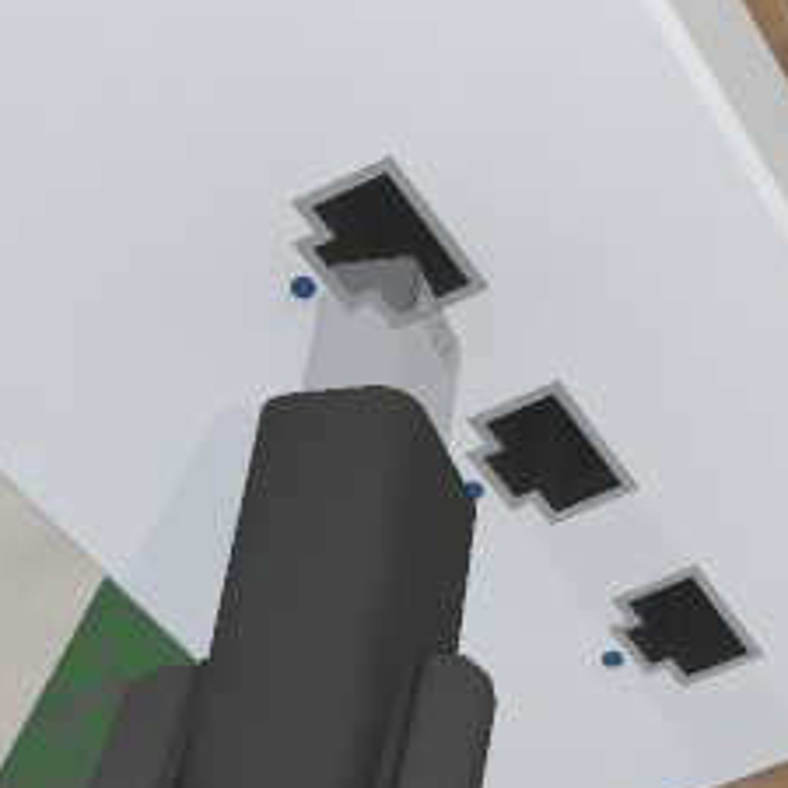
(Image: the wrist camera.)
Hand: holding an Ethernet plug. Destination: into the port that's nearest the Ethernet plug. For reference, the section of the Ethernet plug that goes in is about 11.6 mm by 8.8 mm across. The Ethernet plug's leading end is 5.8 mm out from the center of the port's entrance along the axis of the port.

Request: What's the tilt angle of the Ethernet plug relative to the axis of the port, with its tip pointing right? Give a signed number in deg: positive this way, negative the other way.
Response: 1

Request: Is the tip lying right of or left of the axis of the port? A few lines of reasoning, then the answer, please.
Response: Tip at (399, 306), port at (392, 245)
Gap along the axis ≈ 5.8 mm
Pushed straight in, it lands at (405, 265)
Its miss has a component of 16.0 px right
Scale that way ≈ 12.72 px/mm
Offset = 16.0 / 12.72 = 1.3 mm
=> Right

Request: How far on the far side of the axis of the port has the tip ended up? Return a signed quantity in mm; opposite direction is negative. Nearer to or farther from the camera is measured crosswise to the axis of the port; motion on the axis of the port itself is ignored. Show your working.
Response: Tip at (399, 306), port at (392, 245)
Gap along the axis ≈ 5.8 mm
Pushed straight in, it lands at (405, 265)
Its miss has a component of 16.9 px away from the camera
Scale that way ≈ 10.05 px/mm
Offset = 16.9 / 10.05 = 1.7 mm
=> 1.7

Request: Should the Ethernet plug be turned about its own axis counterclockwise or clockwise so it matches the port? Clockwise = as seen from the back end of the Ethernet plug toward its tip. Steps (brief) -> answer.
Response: Across its tip, its midline runs from (346, 311) to (452, 301)
Matched to the port, that would run from (353, 321) to (445, 291)
So it's rolled about 16° clockwise
=> Counterclockwise

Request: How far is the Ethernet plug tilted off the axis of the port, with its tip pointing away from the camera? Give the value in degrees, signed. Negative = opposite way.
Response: -14
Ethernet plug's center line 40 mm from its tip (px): (323, 748)
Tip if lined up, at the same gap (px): (385, 286)
